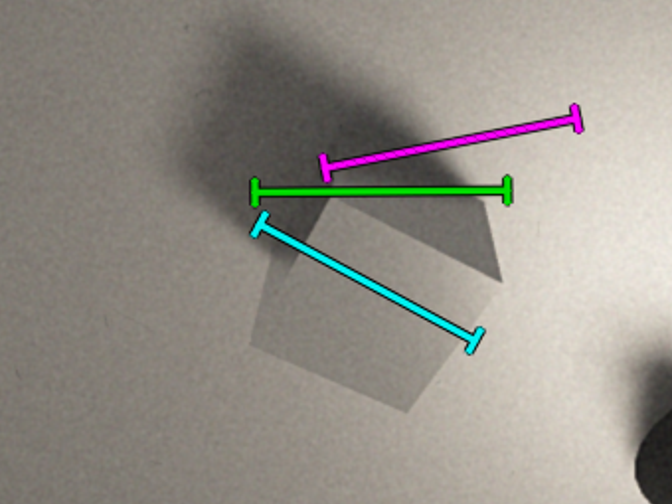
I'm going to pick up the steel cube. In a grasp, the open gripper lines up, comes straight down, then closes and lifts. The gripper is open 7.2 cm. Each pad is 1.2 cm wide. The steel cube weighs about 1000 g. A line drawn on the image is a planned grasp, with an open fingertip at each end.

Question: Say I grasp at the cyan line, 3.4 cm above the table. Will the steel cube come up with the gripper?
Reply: Yes
